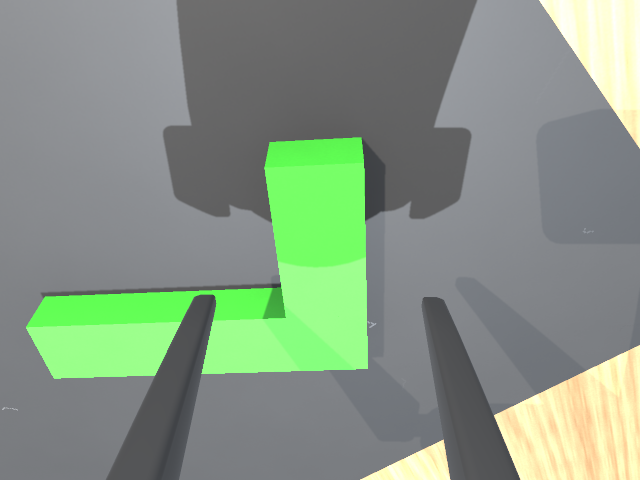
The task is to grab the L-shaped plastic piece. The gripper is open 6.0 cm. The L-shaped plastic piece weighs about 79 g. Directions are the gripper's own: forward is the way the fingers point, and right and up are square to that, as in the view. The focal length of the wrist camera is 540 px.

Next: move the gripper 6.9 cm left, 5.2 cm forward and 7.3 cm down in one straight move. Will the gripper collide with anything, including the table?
Yes

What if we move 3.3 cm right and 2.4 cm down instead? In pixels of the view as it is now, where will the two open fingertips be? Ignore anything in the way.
(329, 356) and (519, 359)

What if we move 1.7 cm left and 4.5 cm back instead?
(108, 435) and (374, 438)

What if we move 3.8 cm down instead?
(228, 384) and (408, 387)

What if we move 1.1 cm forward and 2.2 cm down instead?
(229, 326) and (409, 328)

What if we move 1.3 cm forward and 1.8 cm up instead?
(216, 222) and (422, 224)

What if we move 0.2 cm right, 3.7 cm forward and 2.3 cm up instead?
(232, 168) and (420, 169)

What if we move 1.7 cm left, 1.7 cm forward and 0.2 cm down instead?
(172, 267) and (361, 269)
